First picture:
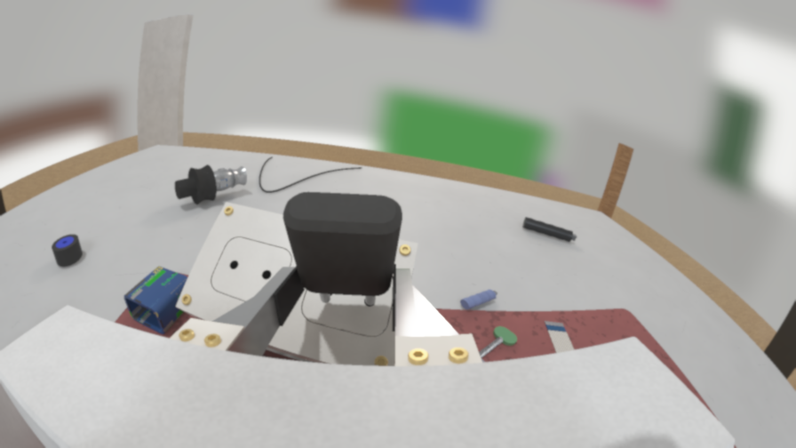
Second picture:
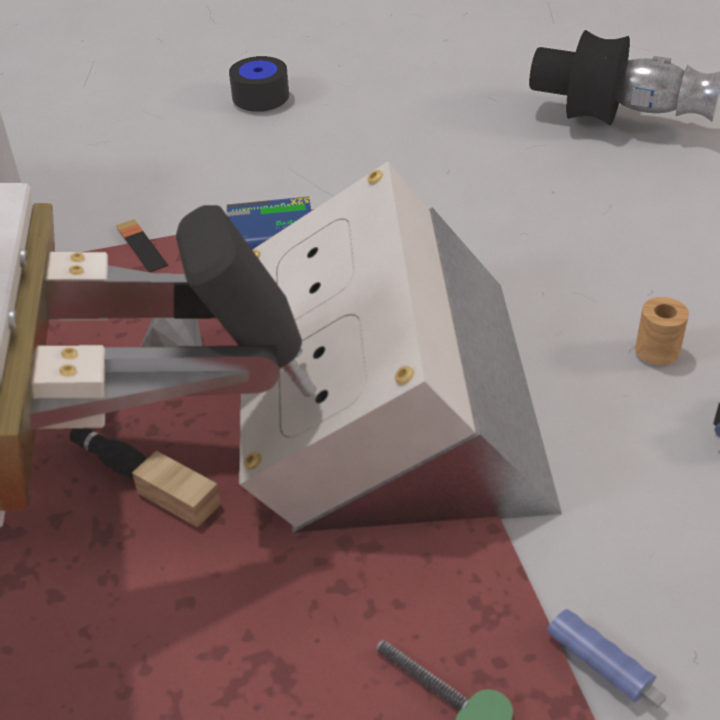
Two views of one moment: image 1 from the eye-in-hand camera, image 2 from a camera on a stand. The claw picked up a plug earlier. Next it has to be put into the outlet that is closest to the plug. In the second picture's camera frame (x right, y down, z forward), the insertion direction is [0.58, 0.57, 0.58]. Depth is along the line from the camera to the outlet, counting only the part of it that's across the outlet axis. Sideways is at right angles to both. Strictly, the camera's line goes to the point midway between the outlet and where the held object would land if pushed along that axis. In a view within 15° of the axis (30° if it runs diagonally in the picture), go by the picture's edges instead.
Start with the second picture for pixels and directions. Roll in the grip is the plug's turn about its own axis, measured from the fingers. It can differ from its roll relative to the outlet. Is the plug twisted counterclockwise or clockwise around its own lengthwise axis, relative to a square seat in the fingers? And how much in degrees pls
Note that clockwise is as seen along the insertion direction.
2° counterclockwise
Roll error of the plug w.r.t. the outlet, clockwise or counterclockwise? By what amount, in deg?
12° counterclockwise
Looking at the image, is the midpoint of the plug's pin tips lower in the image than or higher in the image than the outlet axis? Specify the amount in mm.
3.0 mm lower
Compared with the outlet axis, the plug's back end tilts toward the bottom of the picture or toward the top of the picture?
up
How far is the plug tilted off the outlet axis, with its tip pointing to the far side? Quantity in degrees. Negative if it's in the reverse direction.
+5
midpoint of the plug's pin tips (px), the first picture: [347, 300]
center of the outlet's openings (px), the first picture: [348, 296]
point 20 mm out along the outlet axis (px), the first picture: [344, 279]
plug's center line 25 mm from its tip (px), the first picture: [345, 268]
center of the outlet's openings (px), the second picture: [320, 374]
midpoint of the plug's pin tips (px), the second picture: [303, 372]
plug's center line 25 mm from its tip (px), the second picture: [260, 316]
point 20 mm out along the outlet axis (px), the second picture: [277, 334]
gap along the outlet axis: 4.3 mm
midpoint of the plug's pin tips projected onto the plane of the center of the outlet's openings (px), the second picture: [312, 380]
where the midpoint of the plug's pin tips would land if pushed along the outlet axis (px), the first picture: [348, 303]
